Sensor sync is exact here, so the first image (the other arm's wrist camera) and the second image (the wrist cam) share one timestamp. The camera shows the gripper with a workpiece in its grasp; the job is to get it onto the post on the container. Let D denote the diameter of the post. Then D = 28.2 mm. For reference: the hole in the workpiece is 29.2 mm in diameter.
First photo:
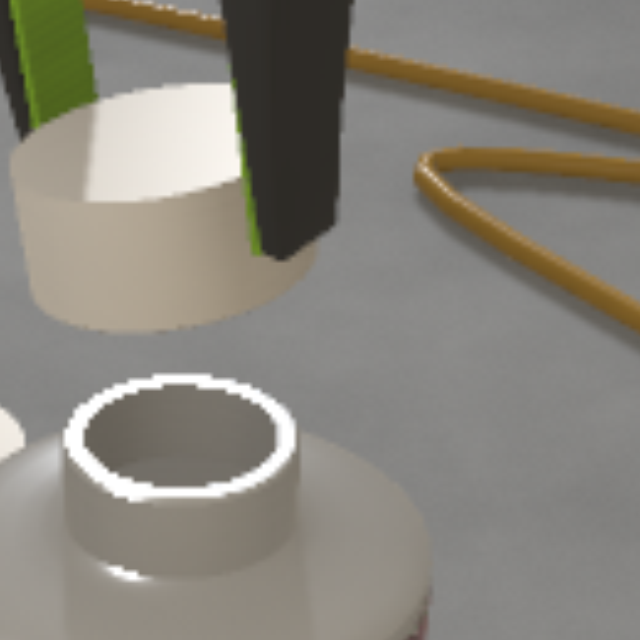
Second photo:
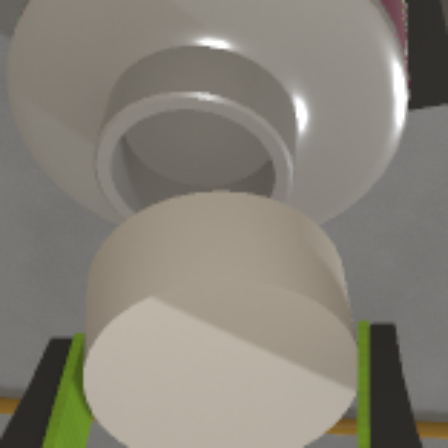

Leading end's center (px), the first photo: [173, 268]

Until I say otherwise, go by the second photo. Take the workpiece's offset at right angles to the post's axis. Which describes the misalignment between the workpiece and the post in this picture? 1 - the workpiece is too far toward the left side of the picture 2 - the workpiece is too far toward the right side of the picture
2

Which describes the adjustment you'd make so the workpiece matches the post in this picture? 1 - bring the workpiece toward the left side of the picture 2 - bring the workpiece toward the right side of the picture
1
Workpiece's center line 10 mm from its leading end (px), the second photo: [220, 348]
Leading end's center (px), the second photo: [215, 291]
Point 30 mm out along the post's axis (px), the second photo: [166, 343]

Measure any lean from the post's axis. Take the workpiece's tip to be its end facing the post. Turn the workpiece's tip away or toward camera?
toward

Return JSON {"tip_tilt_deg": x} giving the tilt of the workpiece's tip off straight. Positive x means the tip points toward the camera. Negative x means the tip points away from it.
{"tip_tilt_deg": -4.9}
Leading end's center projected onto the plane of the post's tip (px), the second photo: [228, 189]
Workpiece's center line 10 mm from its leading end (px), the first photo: [161, 187]
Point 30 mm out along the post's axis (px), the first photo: [182, 203]

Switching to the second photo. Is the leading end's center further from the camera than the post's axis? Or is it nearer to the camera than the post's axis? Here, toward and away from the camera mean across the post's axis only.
Further

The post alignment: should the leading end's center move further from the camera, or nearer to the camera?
Nearer
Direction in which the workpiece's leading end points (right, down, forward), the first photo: [0.18, 0.82, 0.54]
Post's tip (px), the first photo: [180, 434]
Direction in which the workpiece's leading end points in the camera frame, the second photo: [-0.21, -0.68, 0.70]

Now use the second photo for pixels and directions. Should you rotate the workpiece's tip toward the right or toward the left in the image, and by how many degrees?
Toward the right, 7.2°

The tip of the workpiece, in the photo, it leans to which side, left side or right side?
left
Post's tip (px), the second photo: [192, 174]
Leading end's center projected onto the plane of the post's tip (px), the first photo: [172, 410]

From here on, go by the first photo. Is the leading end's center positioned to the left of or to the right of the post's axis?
Left

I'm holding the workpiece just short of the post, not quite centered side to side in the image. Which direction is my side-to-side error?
Leftward.
